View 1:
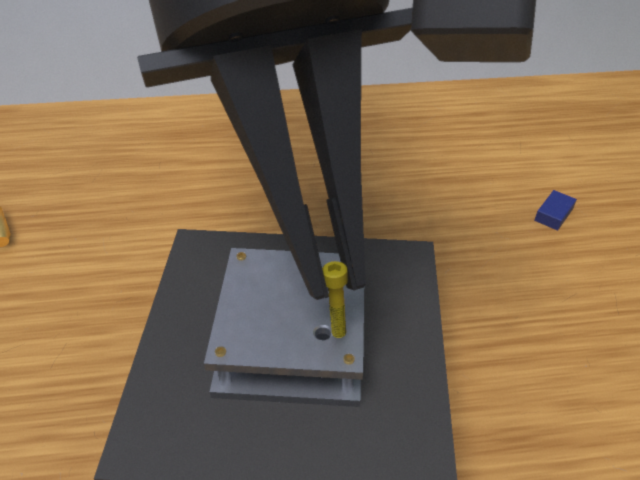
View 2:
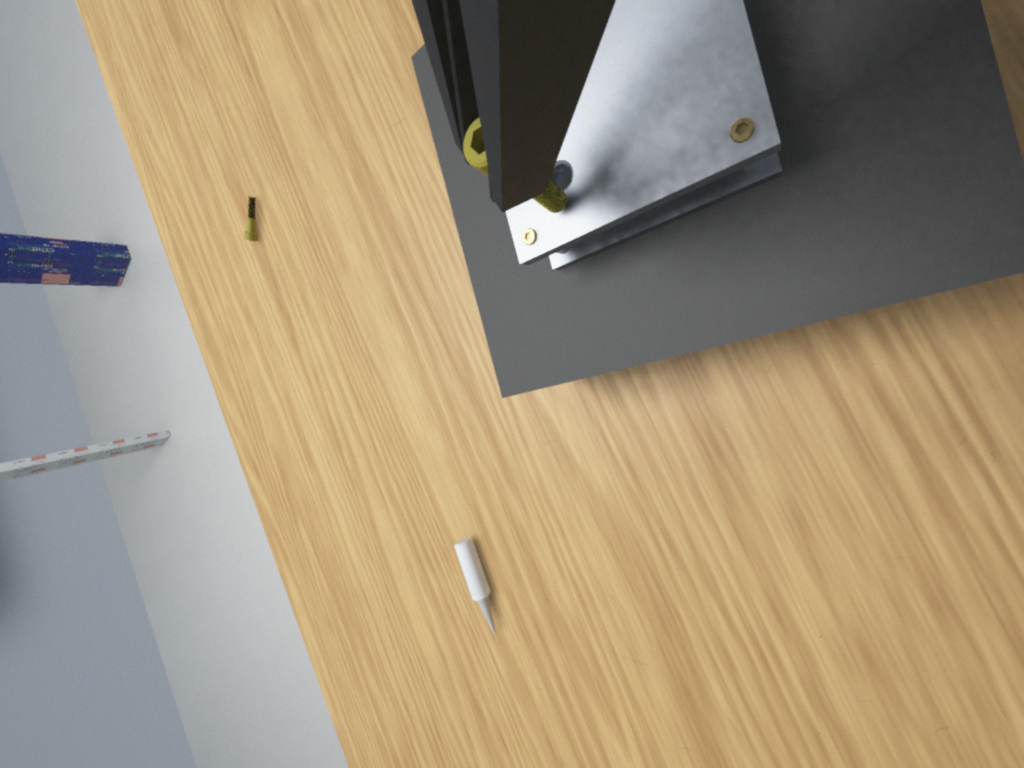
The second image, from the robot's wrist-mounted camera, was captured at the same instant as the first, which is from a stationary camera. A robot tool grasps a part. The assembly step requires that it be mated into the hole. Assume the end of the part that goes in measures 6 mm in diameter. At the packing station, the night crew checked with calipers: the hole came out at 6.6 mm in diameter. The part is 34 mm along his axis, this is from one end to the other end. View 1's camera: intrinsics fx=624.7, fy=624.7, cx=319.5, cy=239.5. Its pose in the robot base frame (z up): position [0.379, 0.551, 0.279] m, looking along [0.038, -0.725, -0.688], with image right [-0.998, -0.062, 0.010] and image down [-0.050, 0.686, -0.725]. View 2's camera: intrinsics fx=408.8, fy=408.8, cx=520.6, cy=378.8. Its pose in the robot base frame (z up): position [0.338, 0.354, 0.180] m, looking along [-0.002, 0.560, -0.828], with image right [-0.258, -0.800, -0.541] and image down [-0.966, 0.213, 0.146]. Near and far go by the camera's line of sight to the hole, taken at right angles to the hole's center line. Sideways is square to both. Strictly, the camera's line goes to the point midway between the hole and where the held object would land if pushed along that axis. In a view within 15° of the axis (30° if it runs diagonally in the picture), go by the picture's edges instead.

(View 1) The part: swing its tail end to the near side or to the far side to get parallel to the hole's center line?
Near side

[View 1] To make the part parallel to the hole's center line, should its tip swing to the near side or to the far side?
Far side

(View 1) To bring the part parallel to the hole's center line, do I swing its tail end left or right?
Right

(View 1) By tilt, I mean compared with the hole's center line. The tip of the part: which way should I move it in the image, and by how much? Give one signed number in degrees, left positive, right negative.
4.8°

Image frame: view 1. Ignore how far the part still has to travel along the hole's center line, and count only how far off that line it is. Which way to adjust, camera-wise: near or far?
Far.

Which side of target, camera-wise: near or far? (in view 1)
Near.

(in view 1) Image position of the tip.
(339, 332)

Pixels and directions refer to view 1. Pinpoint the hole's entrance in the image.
(322, 332)

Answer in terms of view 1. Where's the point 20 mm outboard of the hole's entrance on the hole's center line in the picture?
(323, 299)

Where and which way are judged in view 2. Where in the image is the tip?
(556, 201)

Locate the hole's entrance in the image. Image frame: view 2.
(559, 176)

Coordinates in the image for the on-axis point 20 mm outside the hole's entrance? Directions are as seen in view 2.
(516, 152)

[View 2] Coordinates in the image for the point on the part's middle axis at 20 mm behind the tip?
(518, 169)

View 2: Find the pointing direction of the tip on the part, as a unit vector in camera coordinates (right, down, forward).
[0.48, -0.04, 0.88]

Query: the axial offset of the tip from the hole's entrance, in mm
2.3

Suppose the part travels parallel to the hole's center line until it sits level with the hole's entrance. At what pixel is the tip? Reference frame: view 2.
(560, 203)

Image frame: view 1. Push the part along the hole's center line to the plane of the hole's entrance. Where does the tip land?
(338, 336)

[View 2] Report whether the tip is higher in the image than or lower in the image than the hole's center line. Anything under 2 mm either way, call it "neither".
Lower
